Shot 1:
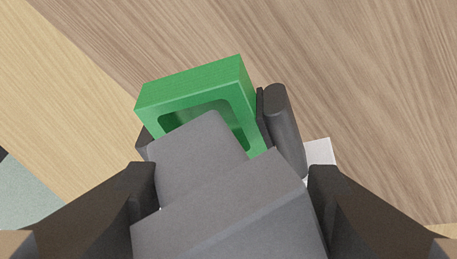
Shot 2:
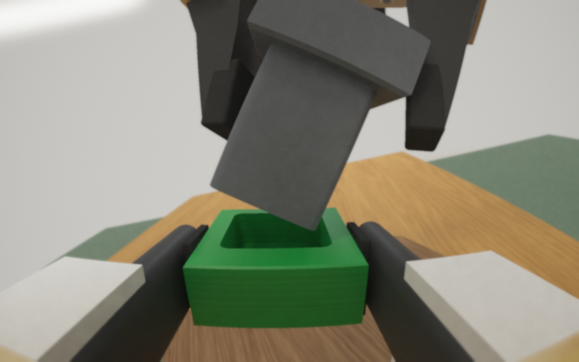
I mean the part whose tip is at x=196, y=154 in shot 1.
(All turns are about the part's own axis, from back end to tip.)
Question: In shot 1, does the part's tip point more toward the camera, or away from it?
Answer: away

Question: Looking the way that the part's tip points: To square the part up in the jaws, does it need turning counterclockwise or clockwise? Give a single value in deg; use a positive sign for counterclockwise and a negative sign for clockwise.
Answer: -22.3

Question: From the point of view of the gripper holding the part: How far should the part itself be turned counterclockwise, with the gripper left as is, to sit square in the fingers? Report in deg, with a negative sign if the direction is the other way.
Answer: -22.3
